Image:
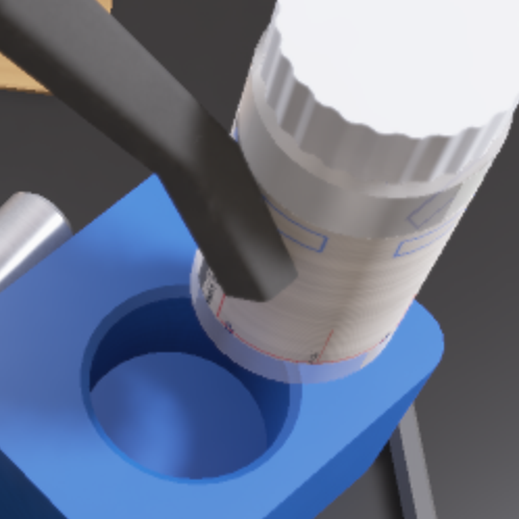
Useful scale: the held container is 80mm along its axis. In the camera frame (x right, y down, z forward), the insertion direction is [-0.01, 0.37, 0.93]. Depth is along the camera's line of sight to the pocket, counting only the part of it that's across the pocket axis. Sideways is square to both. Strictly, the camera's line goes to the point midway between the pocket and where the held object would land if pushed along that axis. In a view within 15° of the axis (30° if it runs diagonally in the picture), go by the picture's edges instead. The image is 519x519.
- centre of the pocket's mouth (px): (191, 381)
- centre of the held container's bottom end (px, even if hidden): (293, 294)
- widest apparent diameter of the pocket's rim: 203 px
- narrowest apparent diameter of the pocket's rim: 179 px
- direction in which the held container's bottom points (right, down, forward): [-0.01, 0.37, 0.93]
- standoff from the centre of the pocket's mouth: 22.3 mm
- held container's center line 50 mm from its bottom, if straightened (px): (356, 145)
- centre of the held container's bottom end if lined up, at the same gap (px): (208, 331)
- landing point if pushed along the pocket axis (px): (270, 346)
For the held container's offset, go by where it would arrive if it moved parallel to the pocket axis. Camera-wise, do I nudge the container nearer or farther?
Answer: nearer
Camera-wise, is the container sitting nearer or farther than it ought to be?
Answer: farther
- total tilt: 0.0°
